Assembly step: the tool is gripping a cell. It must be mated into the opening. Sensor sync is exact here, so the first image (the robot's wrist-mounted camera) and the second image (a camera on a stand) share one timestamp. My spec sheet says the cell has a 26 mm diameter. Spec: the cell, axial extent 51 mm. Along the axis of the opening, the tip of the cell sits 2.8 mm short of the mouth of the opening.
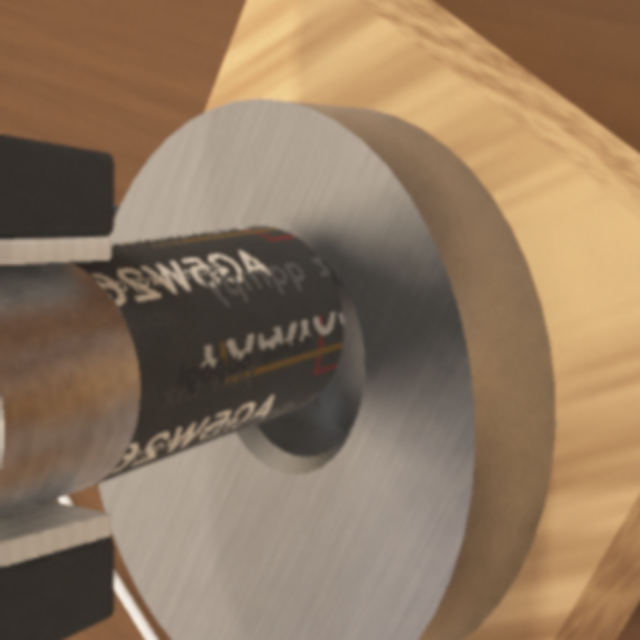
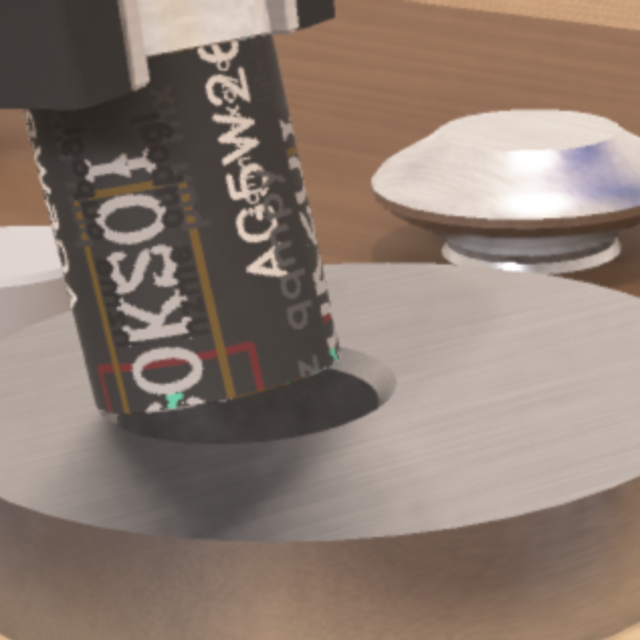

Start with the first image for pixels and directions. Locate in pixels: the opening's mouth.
x=285, y=358
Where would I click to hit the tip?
x=267, y=319
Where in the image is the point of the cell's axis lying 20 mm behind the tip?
x=152, y=348
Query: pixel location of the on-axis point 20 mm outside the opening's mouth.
x=151, y=378
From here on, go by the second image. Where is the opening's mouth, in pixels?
x=247, y=388
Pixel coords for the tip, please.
x=220, y=382
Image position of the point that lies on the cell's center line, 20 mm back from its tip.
x=177, y=194
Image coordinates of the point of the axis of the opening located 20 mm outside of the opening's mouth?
x=233, y=208
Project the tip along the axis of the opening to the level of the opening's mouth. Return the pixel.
x=222, y=407
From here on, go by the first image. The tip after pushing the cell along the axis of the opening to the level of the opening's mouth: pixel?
x=284, y=317
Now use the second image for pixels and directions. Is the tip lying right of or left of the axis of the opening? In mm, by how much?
2.8 mm left
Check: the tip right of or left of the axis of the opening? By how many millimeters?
2.8 mm left
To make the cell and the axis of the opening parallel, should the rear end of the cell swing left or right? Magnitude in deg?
8° right
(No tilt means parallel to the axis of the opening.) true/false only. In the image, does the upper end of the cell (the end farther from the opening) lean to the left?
true
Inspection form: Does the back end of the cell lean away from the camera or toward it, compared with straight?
The back end leans 10° away from the camera.
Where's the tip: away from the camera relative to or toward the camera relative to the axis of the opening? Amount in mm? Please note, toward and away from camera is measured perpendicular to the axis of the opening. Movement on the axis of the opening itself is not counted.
5.1 mm toward
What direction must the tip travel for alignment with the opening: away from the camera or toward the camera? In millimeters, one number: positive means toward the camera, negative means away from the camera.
-5.1
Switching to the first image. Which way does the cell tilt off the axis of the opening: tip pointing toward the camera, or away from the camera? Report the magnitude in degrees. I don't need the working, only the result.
11° away
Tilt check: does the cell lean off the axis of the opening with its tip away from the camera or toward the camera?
away
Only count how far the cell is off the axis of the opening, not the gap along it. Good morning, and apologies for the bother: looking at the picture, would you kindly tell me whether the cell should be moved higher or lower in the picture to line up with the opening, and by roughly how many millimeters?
Lower, by 5.8 mm
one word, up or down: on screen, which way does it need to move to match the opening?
down
